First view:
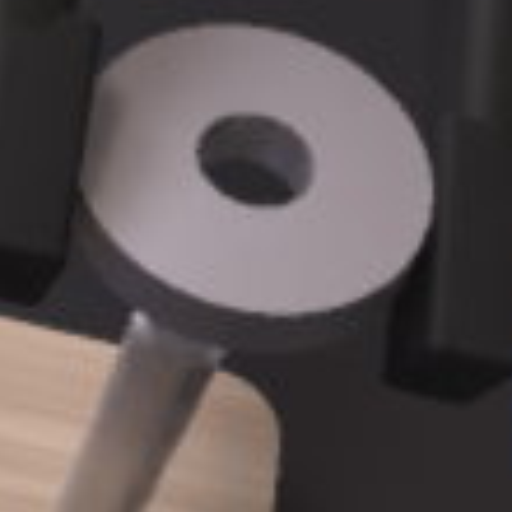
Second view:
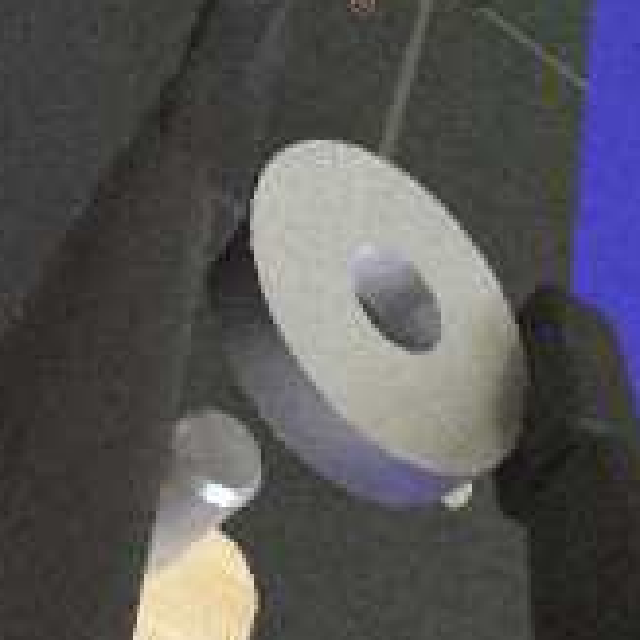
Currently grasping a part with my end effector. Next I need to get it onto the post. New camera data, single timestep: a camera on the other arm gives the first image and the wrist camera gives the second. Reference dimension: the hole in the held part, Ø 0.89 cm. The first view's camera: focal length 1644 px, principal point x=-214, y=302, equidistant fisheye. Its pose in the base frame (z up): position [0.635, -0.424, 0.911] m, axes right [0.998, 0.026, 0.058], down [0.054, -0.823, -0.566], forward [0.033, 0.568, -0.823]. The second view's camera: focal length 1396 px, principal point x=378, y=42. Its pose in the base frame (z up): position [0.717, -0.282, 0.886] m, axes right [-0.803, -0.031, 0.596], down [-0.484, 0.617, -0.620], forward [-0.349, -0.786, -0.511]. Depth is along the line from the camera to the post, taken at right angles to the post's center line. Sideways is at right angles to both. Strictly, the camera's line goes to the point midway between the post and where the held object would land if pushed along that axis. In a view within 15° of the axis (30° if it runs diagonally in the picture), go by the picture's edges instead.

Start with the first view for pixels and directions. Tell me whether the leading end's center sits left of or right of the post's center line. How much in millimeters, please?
0.4 mm right
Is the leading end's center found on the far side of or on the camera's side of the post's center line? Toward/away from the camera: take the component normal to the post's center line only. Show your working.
The first view: leading end at x=242, y=204, post at x=185, y=320
The second view: leading end at x=348, y=333, post at x=224, y=450
Let g be the gap along the axis, d the offset away from the first view's camera, and s the offset to the right in the first view
s ≈ 0.4 mm
In the first view it looks 9.7 mm out along the axis: 0.61 g + 0.79 d = 9.7
In the second view it looks 12.1 mm out along the axis: 0.69 g - 0.72 d - 0.09 s = 12.1
Solving: g = 16.8 mm, d = -0.7 mm
Answer: camera's side
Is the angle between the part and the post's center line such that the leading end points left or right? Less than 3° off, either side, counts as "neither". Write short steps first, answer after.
Leading end at x=242, y=204
10 mm back along its center line: x=268, y=117
If it were straight, that would be at x=280, y=117
The difference has a component of 11.2 px left
At about 14.17 px/mm, that's 11.2 / 14.17 = 0.8 mm
Its back end leans asin(0.8 / 10) = 5° that way, so its leading end points right
Answer: right
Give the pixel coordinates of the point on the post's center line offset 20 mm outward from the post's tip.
x=253, y=168
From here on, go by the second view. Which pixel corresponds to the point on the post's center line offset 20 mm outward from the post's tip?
x=374, y=319
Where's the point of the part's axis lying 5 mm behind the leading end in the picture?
x=394, y=299
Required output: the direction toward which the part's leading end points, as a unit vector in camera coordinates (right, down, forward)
[-0.67, 0.58, 0.47]
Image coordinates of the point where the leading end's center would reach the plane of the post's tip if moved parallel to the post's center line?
x=225, y=441
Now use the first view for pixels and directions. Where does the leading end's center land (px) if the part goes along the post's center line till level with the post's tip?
x=186, y=328
